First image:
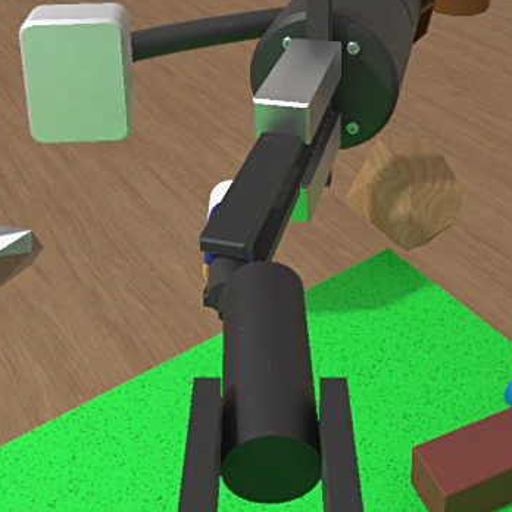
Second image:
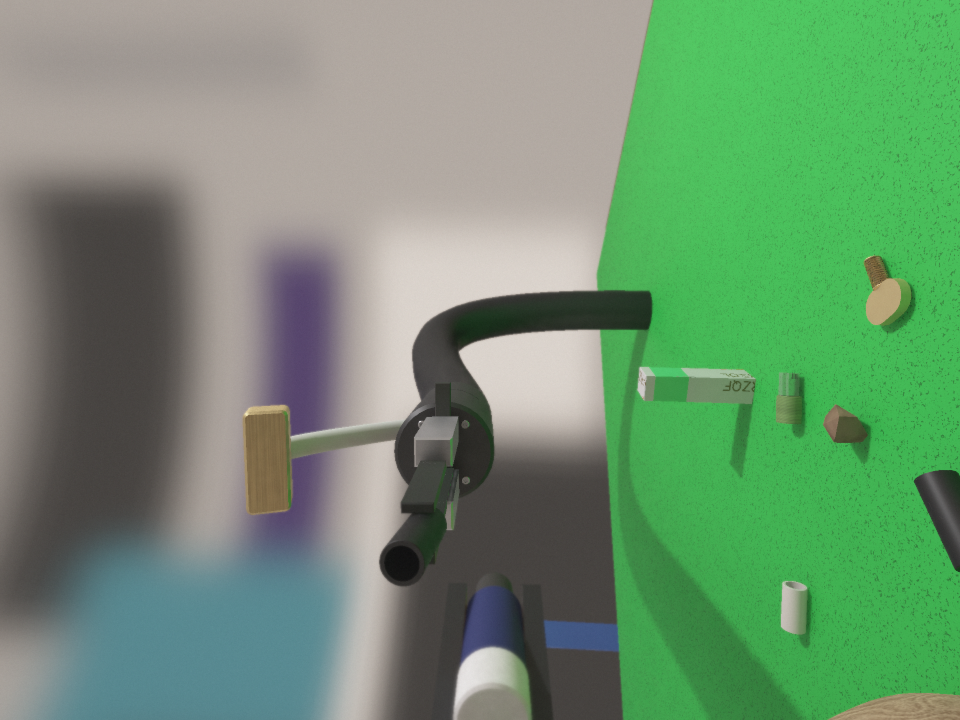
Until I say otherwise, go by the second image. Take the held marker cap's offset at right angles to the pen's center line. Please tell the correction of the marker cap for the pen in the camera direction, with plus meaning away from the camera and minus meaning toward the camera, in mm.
-15.9 mm

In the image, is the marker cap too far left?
Yes

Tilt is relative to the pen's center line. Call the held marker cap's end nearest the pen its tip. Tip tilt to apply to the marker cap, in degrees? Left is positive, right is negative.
-6°
